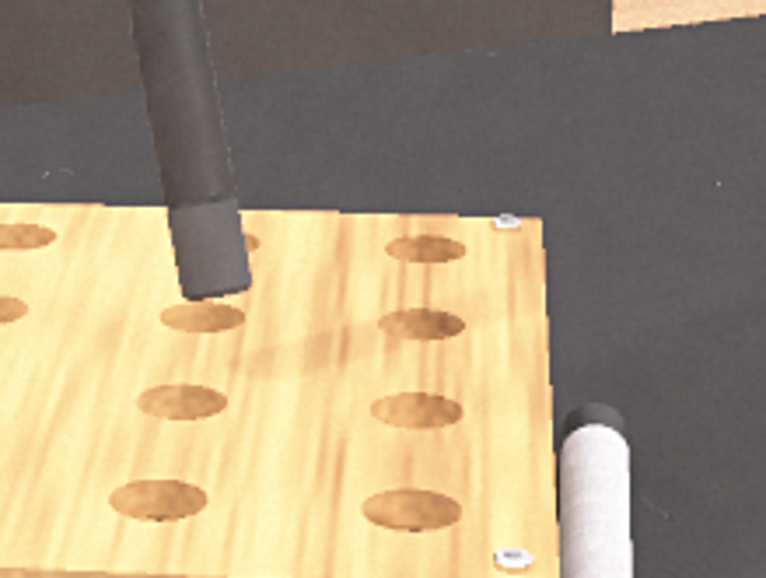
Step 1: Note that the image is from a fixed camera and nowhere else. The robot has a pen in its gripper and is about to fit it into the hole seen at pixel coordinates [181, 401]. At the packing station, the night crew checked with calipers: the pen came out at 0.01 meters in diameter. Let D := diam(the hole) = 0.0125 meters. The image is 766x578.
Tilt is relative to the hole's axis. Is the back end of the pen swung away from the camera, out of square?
Yes

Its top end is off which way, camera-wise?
Away from the camera.

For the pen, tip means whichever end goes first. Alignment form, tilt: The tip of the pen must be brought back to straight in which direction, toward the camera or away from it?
The tip must be brought back 18.7° away from the camera.

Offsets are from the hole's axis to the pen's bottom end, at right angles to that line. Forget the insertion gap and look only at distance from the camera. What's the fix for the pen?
Move it toward the camera.

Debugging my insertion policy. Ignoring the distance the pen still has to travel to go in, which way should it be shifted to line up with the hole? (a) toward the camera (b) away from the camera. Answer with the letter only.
a

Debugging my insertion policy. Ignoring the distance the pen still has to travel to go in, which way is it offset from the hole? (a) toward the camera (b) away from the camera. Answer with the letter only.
b

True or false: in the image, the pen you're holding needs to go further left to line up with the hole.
True

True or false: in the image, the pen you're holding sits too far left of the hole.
False

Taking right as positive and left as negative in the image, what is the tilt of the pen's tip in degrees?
10.8°
